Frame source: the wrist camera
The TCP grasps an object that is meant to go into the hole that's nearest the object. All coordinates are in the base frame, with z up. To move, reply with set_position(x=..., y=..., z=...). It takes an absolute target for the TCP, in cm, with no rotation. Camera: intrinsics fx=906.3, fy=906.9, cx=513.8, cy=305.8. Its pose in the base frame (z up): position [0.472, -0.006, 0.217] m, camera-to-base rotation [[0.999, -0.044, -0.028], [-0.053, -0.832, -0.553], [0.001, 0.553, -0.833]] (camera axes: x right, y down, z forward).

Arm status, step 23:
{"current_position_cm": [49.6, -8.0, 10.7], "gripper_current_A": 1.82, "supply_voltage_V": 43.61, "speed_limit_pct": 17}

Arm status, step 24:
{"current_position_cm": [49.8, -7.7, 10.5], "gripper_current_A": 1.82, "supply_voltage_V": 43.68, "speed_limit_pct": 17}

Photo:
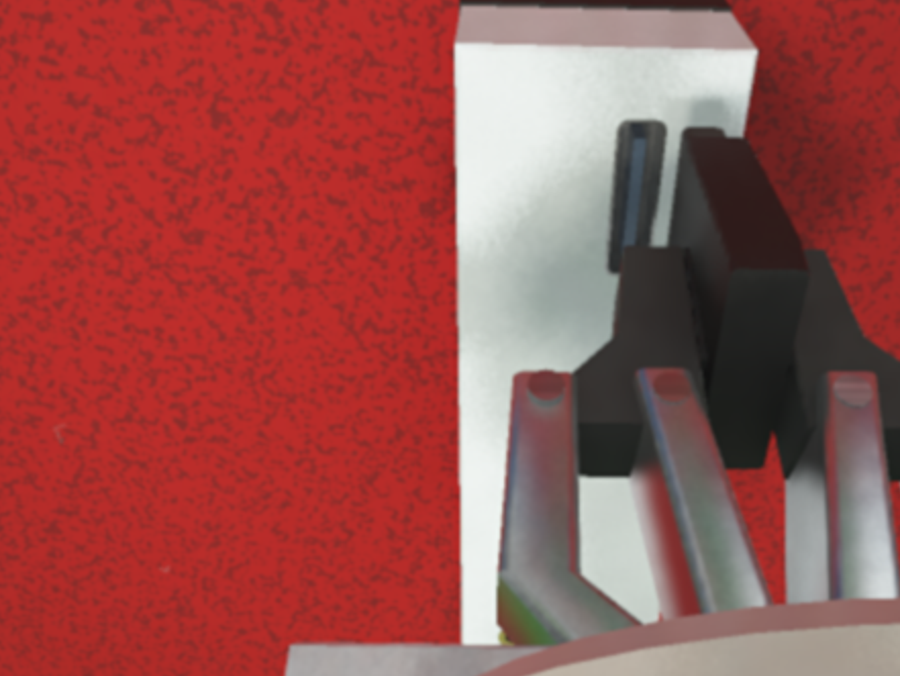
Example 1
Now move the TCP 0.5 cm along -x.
set_position(x=49.3, y=-7.7, z=10.5)
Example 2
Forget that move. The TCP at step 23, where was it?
[49.6, -8.0, 10.7]
